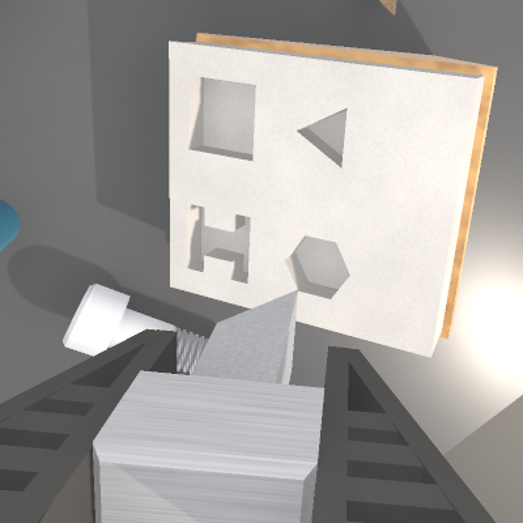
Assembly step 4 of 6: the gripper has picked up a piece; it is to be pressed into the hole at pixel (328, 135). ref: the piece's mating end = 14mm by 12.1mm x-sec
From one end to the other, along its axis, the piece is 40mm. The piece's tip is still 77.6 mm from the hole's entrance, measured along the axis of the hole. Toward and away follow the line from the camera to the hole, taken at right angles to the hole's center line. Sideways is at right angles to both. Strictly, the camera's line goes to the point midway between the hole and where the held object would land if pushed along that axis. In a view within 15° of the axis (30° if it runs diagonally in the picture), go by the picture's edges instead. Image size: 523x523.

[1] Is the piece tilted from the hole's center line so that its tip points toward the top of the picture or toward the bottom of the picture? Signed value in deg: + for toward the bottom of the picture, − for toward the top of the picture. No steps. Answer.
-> -11
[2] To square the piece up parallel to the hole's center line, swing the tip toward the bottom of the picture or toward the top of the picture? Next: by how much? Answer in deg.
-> 11° down
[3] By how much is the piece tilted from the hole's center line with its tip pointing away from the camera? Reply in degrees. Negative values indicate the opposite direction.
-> 16
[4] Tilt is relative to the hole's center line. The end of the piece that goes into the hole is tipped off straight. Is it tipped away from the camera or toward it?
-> away
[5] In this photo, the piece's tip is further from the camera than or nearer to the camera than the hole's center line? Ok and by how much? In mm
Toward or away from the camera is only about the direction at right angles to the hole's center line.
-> 7.2 mm nearer
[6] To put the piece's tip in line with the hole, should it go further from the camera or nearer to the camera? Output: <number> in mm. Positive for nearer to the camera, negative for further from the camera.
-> -7.2
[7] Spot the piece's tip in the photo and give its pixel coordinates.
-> (269, 327)
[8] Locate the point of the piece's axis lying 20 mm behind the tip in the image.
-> (244, 407)
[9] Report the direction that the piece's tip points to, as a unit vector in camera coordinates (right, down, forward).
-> [0.01, -0.29, 0.96]
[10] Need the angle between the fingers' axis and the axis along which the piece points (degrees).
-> 0
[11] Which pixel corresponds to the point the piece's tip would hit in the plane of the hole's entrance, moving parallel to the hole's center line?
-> (397, 204)
